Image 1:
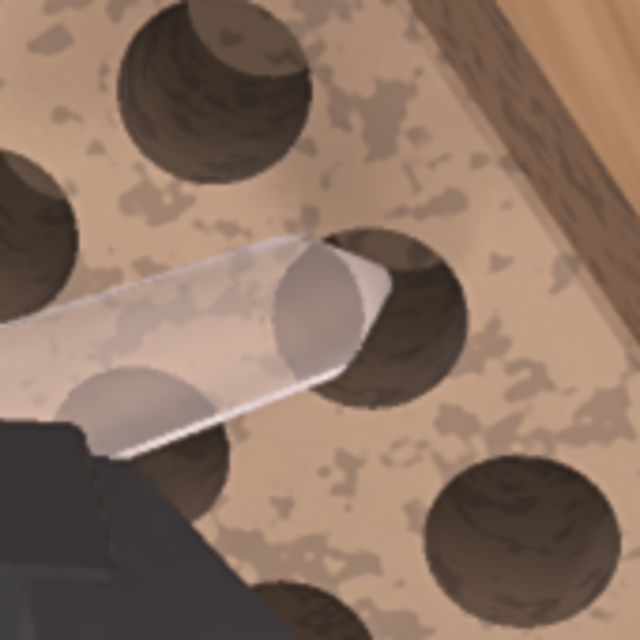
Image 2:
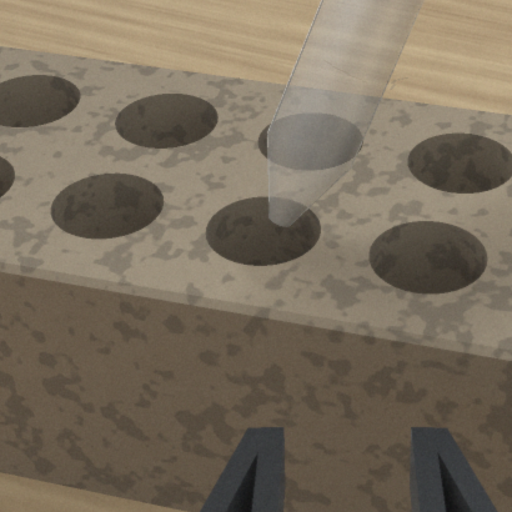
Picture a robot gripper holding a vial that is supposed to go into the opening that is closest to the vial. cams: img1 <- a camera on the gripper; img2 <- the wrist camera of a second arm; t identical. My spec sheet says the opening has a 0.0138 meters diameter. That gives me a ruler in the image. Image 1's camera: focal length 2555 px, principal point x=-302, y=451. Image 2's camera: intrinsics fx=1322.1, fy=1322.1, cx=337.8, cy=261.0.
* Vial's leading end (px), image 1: x=374, y=282
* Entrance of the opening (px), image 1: x=369, y=319
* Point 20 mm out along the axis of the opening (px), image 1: x=343, y=413
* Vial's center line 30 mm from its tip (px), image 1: x=109, y=376
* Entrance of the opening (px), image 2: x=263, y=230
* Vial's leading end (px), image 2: x=279, y=221
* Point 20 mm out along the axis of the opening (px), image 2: x=255, y=85
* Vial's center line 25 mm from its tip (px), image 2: x=363, y=22
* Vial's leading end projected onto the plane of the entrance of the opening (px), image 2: x=280, y=247
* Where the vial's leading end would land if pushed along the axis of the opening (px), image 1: x=379, y=266

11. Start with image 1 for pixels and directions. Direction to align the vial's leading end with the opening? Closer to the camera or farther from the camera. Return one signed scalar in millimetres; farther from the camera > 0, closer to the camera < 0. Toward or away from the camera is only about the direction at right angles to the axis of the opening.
4.1

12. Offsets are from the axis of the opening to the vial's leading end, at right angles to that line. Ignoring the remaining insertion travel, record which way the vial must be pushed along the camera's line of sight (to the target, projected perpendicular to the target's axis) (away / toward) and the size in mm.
Away, 4.1 mm

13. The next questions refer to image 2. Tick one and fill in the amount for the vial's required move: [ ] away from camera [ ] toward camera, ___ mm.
Away from camera, 3.6 mm

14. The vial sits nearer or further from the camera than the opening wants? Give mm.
Nearer, 3.6 mm.
